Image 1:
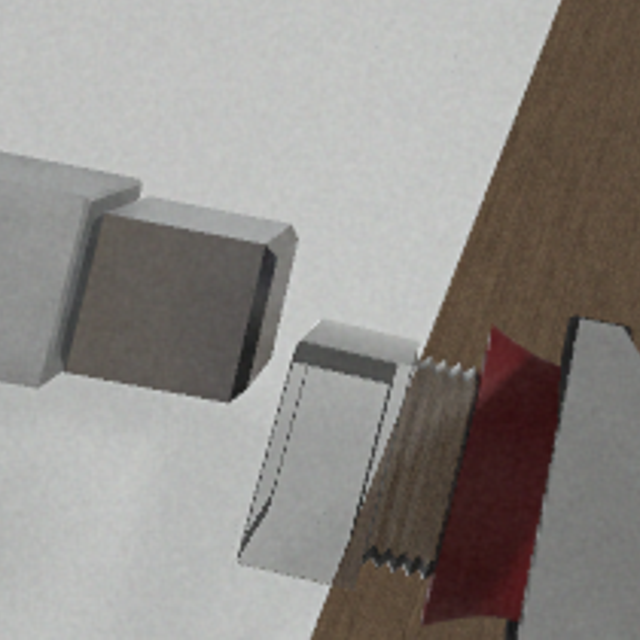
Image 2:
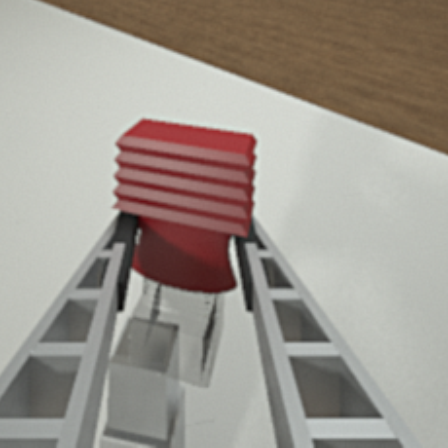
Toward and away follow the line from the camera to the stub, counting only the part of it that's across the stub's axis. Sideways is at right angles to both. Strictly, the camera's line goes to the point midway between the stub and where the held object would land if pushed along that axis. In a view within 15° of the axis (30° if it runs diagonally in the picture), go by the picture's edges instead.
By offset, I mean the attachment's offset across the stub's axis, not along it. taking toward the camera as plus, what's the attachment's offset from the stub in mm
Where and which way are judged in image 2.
+9.7 mm

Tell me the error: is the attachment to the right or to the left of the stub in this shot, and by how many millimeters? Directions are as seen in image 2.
To the right, 11.7 millimeters

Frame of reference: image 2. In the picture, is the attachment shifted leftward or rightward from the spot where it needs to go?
It's shifted rightward.

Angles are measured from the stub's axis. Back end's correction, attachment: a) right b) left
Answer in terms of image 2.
b

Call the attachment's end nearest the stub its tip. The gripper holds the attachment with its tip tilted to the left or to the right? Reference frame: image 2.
The tip is tilted to the left.

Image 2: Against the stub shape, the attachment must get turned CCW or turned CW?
CCW

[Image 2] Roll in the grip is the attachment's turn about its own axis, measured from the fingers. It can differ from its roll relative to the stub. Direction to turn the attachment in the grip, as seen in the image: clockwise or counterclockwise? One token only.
counterclockwise
